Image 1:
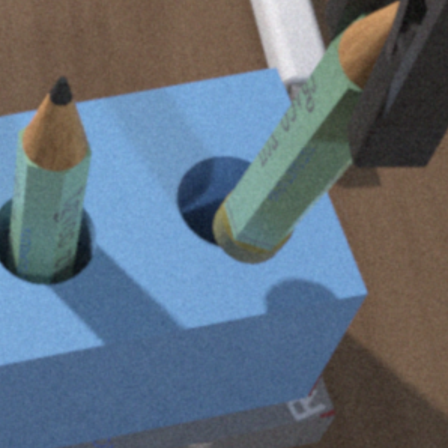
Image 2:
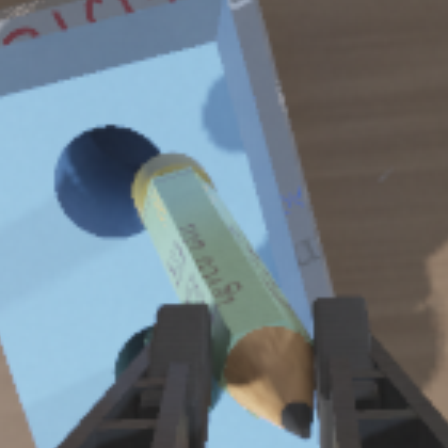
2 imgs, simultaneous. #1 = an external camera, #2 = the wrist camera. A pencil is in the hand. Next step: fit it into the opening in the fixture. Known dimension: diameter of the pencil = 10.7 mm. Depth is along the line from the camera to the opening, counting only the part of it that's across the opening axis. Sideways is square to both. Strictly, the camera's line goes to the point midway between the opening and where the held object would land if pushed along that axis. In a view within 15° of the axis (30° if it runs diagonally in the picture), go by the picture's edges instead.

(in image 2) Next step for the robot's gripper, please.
Swing the pencil's back end 10.7° left and 4.2° farther from the camera, pivoting on its leading end. Move the pencil 8.0 mm left and 3.5 mm farther from the camera. Then slide it straight in.

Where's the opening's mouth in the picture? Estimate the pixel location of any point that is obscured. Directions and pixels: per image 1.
(229, 201)

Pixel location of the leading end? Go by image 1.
(247, 231)

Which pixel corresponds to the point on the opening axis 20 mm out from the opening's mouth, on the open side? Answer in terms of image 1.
(251, 137)

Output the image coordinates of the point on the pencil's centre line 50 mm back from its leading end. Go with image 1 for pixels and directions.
(332, 120)

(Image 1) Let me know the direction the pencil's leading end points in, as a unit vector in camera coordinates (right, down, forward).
[0.01, 0.38, 0.93]

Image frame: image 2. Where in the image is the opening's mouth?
(112, 183)

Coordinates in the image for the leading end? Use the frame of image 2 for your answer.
(170, 188)

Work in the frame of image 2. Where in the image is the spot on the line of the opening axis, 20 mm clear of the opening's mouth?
(98, 224)

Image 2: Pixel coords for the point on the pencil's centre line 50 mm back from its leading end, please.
(234, 304)

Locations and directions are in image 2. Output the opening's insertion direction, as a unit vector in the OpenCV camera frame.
[0.01, -0.37, 0.93]

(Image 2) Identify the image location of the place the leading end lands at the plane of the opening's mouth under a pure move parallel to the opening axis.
(173, 175)

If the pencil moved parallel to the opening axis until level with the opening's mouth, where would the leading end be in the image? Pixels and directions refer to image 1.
(240, 251)
